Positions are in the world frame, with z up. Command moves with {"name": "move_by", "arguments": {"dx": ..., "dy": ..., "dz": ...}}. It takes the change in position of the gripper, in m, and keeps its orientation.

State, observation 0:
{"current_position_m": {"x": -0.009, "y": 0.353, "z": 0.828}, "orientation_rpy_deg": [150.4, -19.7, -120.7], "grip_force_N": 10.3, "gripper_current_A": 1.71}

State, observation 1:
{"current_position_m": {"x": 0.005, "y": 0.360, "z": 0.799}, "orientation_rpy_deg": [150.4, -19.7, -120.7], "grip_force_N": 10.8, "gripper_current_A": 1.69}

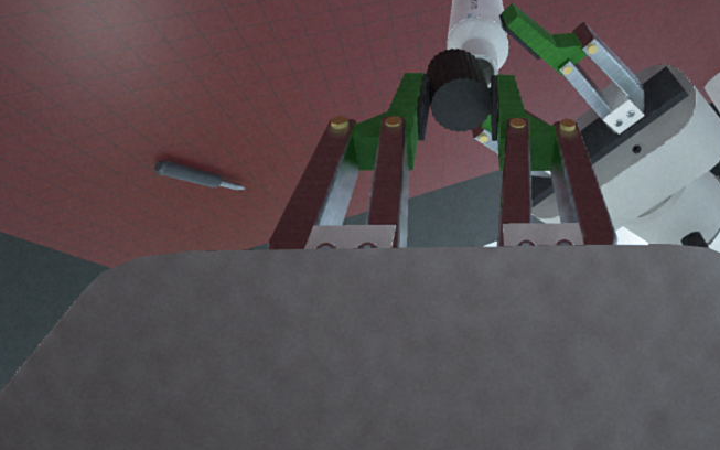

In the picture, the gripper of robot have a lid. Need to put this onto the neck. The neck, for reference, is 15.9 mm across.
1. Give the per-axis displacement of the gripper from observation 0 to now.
{"x": 0.014, "y": 0.007, "z": -0.029}
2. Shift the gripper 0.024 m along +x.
{"name": "move_by", "arguments": {"dx": 0.024, "dy": 0.000, "dz": 0.000}}
